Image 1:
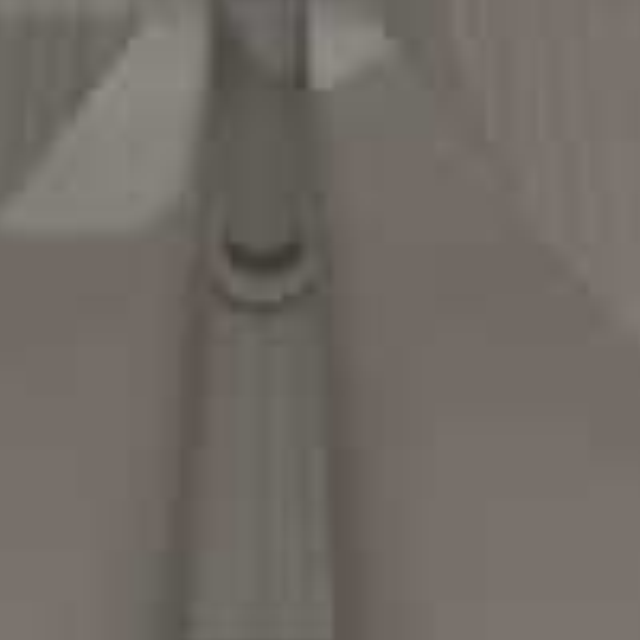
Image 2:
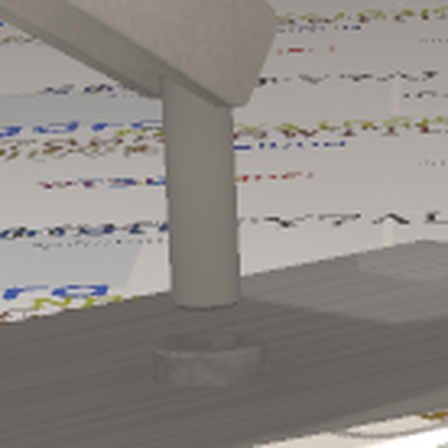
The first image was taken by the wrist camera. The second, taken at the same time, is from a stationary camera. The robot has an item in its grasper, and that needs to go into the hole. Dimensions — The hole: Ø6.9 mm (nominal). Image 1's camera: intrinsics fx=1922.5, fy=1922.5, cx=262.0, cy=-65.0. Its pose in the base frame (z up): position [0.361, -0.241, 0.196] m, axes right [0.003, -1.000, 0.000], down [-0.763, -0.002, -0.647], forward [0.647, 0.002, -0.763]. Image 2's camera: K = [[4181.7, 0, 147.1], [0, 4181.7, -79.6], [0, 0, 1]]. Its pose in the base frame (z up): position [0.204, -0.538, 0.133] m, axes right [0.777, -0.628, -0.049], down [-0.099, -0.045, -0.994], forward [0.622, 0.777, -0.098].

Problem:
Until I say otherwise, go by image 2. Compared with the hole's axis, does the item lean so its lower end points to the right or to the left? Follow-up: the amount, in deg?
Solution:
0°
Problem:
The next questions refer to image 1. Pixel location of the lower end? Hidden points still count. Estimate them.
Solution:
[262, 221]
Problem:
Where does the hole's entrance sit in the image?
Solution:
[264, 242]
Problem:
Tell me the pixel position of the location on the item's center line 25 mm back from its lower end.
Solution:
[262, 39]
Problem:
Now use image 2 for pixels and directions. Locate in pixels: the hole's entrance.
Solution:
[209, 341]
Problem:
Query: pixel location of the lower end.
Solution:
[206, 306]
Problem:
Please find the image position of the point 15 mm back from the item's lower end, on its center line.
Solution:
[199, 146]
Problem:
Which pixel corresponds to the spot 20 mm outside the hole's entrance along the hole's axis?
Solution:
[199, 128]
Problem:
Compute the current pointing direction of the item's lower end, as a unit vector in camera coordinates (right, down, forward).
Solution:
[0.05, 0.99, 0.10]
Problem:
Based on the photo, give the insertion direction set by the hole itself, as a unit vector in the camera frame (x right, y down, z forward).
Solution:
[0.05, 0.99, 0.10]
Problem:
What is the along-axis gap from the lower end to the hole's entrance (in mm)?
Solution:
3.3 mm
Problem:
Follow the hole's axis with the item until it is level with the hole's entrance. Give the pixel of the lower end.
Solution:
[208, 341]
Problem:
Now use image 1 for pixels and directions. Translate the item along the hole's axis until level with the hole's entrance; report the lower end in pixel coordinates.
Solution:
[262, 242]
